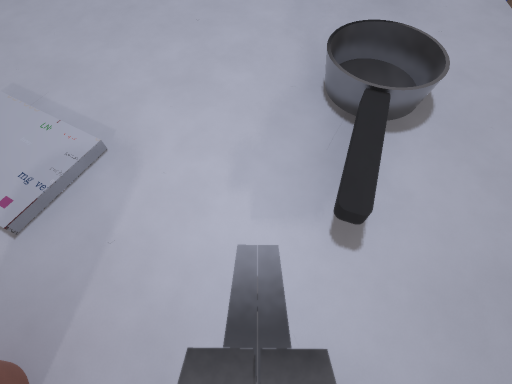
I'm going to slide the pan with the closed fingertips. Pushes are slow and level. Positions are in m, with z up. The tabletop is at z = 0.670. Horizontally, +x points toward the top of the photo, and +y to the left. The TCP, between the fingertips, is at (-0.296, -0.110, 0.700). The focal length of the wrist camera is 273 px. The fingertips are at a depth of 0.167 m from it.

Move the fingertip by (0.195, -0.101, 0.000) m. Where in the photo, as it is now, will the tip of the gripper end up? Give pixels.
(359, 61)

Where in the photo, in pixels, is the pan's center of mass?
(375, 81)

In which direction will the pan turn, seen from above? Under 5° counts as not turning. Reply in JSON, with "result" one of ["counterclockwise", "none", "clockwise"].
{"result": "clockwise"}
